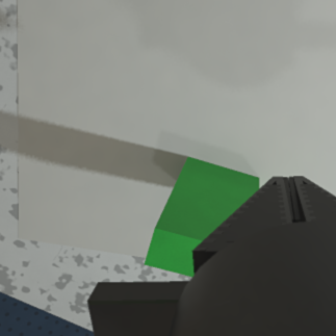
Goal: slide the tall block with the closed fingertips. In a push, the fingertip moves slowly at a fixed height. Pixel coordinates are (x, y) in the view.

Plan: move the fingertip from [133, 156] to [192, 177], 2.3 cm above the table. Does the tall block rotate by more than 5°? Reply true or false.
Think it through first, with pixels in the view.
In the view, it goes mostly right.
The center of mass is at [212, 213]. Projected to the push's height, it's at [215, 199].
The push's line passes above the center of mass.
Pushing right, above the center of mass, turns it clockwise.
Answer: true
